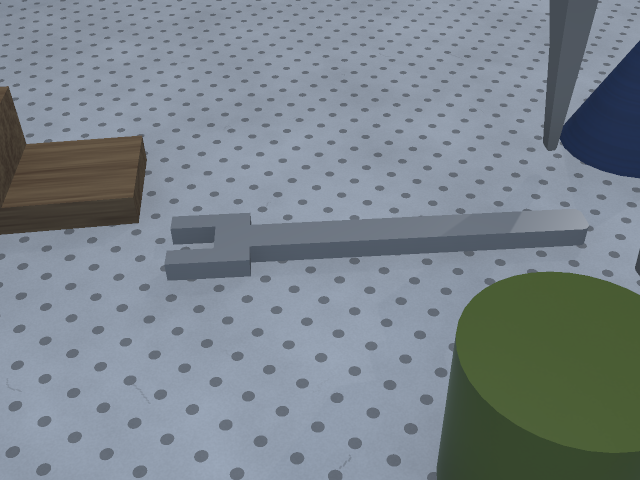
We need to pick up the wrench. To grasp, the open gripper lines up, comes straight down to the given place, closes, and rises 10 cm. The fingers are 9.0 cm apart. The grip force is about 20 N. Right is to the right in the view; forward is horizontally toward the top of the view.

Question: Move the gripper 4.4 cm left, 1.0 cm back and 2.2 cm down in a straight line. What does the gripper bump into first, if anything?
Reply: The table
